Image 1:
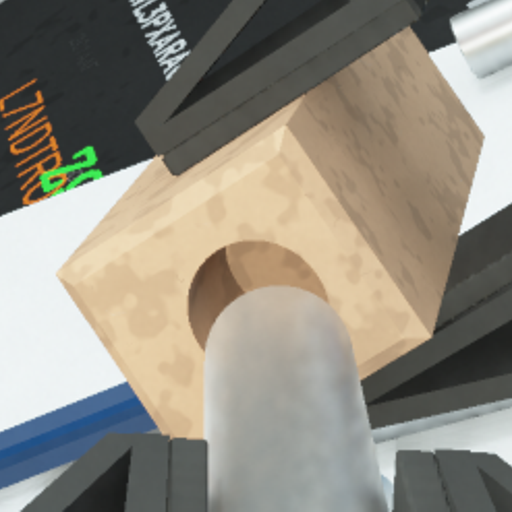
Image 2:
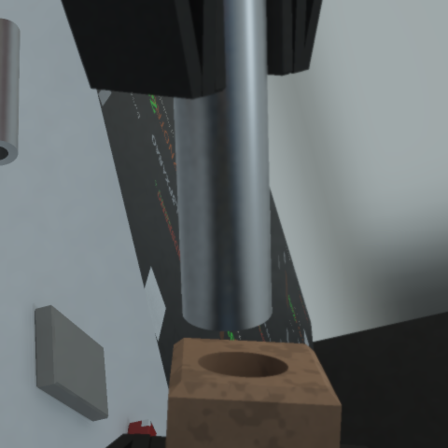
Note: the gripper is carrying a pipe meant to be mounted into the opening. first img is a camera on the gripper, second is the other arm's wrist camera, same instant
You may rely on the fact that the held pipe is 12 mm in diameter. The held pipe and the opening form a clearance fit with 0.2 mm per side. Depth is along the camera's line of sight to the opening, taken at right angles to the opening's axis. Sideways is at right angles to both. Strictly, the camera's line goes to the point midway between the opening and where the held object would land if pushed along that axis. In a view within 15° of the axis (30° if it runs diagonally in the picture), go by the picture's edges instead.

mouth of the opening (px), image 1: (258, 311)
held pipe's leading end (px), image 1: (278, 358)
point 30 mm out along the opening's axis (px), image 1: (176, 467)
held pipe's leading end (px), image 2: (227, 311)
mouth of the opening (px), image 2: (243, 363)
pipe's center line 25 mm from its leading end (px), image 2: (221, 129)
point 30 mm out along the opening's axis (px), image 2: (253, 144)
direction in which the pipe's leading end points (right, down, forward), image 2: [0.04, 0.98, 0.21]
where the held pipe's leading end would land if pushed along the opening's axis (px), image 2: (224, 367)
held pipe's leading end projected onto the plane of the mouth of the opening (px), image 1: (294, 324)
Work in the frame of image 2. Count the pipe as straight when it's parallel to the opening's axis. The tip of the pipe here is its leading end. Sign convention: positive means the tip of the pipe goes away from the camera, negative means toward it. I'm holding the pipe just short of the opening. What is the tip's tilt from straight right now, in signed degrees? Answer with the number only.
12
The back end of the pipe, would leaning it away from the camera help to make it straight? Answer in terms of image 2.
Yes
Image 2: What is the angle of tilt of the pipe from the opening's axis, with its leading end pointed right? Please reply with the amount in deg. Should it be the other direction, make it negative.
4
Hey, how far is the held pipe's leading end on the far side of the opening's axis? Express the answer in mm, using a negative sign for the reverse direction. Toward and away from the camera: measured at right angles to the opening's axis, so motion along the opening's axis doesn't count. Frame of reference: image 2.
-2
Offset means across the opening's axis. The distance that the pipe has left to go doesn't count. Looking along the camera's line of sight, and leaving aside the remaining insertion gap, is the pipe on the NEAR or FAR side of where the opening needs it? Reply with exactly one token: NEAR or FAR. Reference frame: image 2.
NEAR
